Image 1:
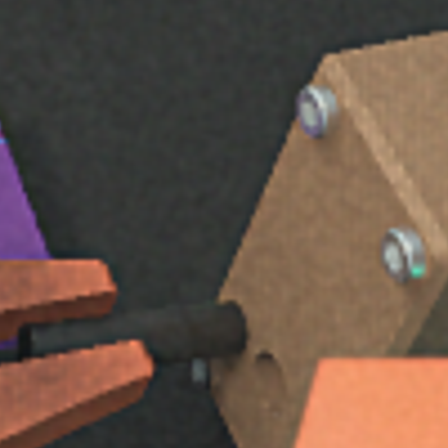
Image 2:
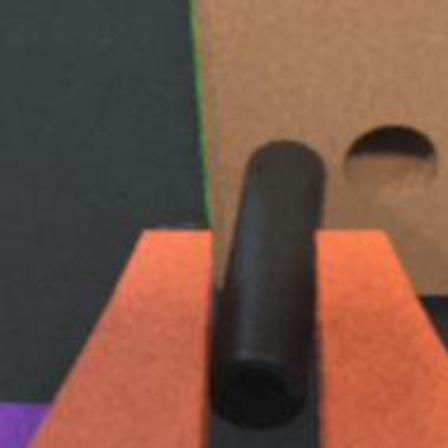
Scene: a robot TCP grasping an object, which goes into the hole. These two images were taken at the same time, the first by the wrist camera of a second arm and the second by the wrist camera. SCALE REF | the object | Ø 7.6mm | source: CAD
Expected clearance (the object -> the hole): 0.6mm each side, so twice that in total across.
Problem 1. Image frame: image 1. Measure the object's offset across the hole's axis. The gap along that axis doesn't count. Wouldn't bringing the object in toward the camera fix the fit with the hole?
Yes
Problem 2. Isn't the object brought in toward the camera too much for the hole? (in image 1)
No
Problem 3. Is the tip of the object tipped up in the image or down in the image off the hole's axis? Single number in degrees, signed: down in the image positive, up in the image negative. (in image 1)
6
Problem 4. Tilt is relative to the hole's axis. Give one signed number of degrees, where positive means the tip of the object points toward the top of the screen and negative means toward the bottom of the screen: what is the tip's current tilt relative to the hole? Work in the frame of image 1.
-6
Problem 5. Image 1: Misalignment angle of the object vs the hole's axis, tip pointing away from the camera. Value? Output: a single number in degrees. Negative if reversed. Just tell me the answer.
-1
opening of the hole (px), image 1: (269, 383)
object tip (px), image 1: (235, 328)
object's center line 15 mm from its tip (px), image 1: (129, 340)
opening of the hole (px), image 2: (390, 164)
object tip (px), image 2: (285, 175)
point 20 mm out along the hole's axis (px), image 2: (410, 307)
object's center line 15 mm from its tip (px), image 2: (271, 273)
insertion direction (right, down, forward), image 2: [0.00, -0.62, 0.79]
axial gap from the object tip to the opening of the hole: 0.5 mm
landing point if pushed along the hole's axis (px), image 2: (285, 171)
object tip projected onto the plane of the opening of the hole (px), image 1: (238, 327)
